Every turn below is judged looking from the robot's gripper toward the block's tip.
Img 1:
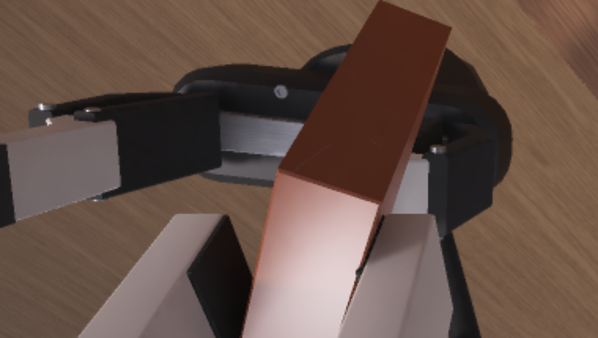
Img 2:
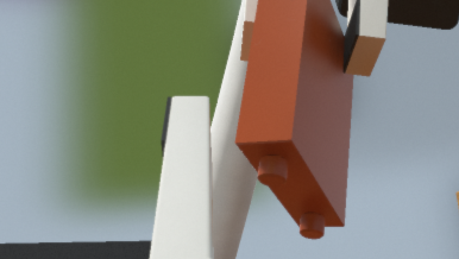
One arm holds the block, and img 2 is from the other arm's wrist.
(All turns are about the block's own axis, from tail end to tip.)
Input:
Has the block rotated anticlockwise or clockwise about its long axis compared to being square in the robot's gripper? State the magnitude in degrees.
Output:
Clockwise, 24°

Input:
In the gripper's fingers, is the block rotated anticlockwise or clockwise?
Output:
Clockwise
